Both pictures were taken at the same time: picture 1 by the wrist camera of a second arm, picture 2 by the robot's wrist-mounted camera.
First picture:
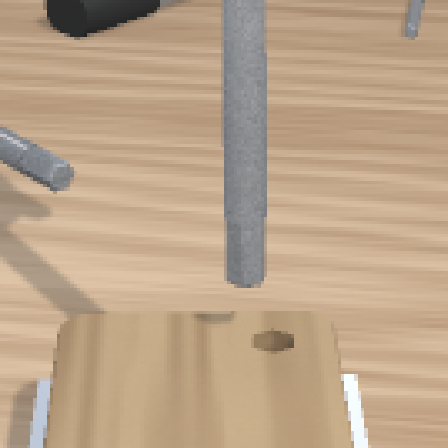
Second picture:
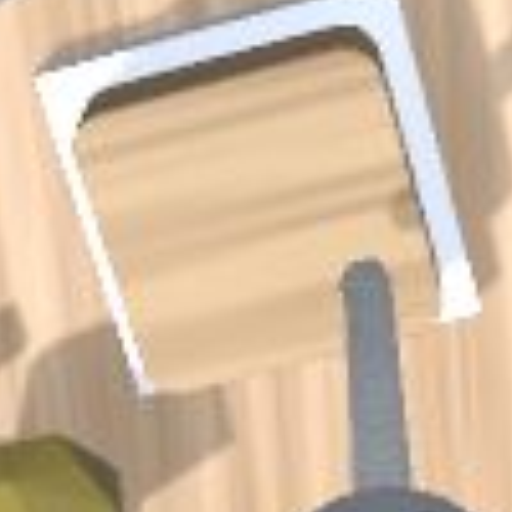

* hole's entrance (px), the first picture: (273, 341)
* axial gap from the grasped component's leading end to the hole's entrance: 9.3 mm
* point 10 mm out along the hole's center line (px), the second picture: (366, 309)

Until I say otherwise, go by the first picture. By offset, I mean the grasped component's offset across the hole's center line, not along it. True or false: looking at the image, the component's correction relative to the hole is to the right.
True
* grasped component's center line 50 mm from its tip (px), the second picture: (379, 443)
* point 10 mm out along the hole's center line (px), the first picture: (273, 278)
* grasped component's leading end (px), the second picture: (367, 278)
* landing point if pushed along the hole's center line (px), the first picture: (246, 338)

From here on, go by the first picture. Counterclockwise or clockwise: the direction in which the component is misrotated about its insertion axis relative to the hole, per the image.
clockwise
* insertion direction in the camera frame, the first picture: [0.02, 0.95, 0.32]
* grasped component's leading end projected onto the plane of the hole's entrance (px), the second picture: (365, 253)
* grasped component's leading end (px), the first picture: (245, 279)
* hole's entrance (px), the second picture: (364, 282)
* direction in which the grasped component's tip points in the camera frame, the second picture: [0.07, -0.49, 0.87]

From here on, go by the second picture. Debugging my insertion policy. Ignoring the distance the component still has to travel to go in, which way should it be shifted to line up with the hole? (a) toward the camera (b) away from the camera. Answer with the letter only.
b
